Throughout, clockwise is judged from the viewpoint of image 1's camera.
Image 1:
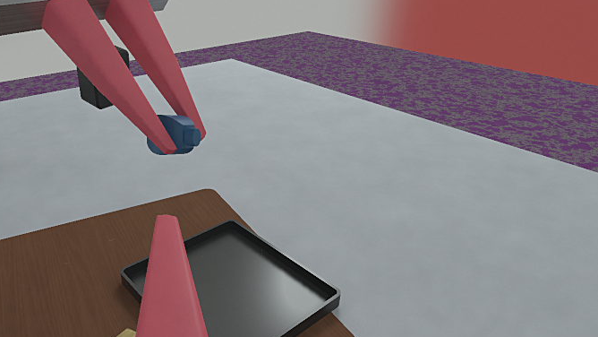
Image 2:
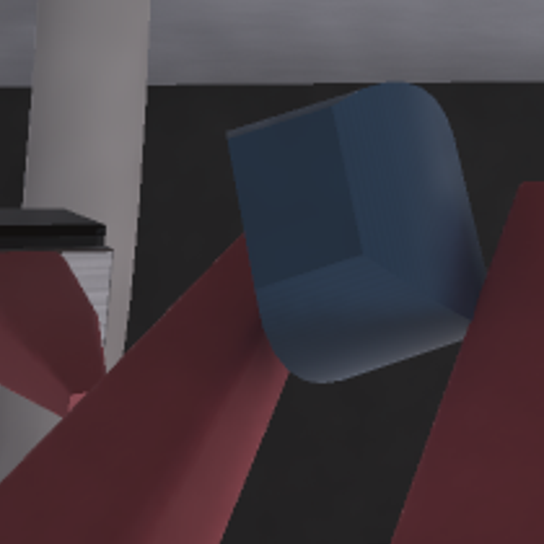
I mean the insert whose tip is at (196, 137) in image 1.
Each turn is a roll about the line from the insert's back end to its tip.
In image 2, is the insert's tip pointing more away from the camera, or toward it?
away
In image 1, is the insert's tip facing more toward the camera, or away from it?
toward
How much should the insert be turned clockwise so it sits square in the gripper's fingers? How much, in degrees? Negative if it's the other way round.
-17
